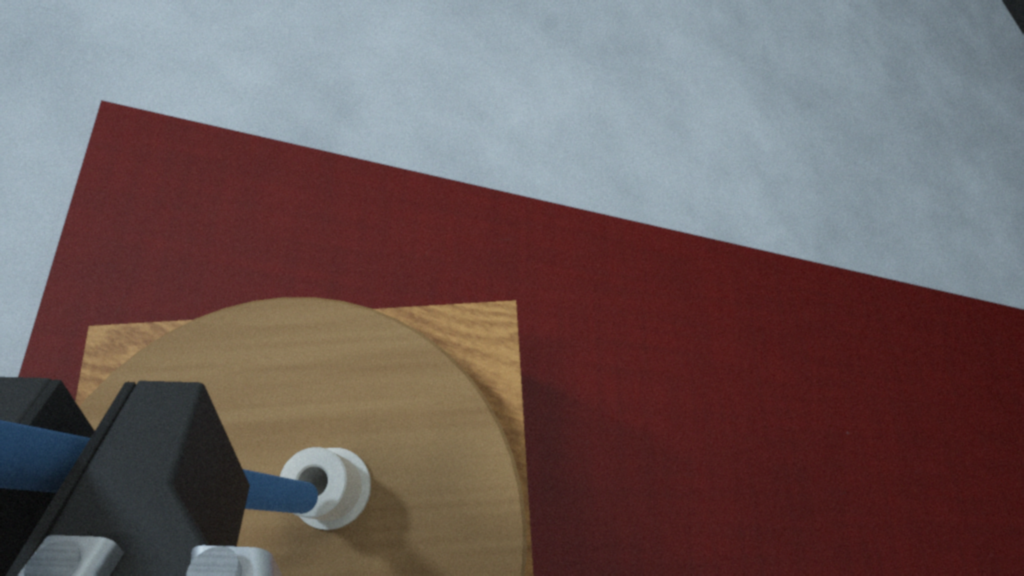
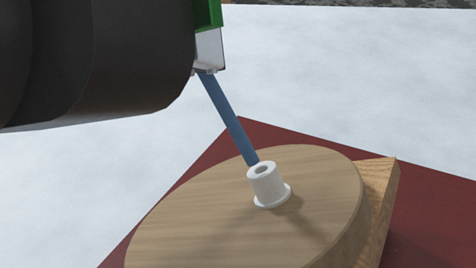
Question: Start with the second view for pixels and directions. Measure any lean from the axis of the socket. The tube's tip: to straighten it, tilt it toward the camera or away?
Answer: Away, by 2°.

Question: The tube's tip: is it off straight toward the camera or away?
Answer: Toward, by 2°.

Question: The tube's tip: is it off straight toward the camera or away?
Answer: Toward, by 2°.

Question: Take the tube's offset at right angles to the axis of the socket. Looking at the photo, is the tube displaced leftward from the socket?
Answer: Yes

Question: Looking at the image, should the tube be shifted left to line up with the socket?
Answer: No

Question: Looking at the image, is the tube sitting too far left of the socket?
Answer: Yes

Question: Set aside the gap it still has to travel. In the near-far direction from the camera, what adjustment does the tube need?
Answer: Move it farther from the camera.

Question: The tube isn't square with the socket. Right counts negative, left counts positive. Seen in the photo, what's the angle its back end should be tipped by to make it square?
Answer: -5°

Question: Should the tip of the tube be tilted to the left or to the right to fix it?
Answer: The tip should be tilted to the left.
